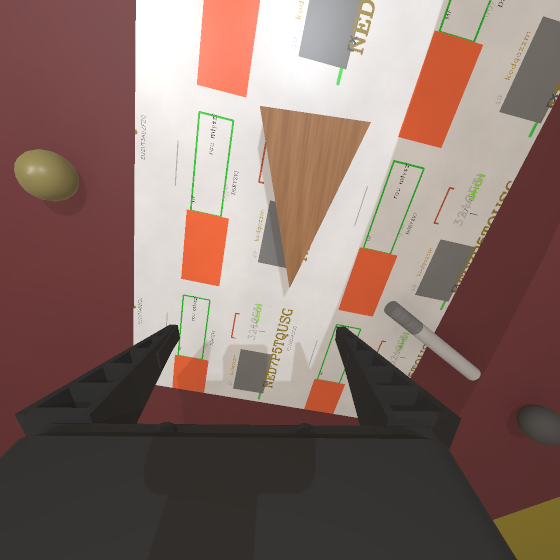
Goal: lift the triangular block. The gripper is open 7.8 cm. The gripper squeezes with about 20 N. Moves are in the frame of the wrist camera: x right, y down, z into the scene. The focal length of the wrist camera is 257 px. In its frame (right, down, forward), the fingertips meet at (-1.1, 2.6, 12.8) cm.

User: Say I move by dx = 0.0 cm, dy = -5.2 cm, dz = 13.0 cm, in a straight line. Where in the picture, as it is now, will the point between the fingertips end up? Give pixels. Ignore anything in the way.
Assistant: (268, 253)

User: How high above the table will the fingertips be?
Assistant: -0.5 cm

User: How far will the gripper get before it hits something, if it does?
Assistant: About 13.5 cm

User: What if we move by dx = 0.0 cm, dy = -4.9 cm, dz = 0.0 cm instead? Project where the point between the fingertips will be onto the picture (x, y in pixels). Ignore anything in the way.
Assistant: (257, 234)

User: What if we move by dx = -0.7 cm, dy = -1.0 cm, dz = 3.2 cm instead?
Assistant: (250, 306)
